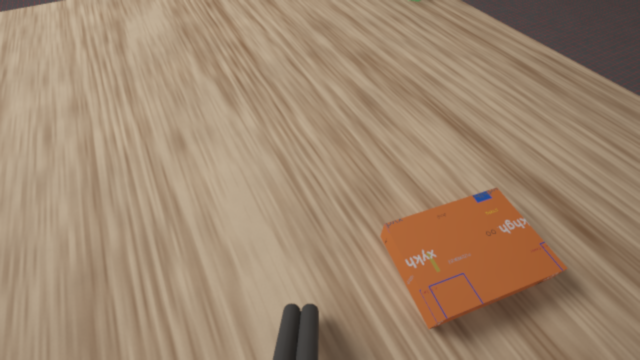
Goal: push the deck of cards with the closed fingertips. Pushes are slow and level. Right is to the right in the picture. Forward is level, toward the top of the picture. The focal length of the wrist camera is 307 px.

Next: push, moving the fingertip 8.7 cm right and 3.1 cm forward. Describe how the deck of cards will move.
It slides along with almost no turn.
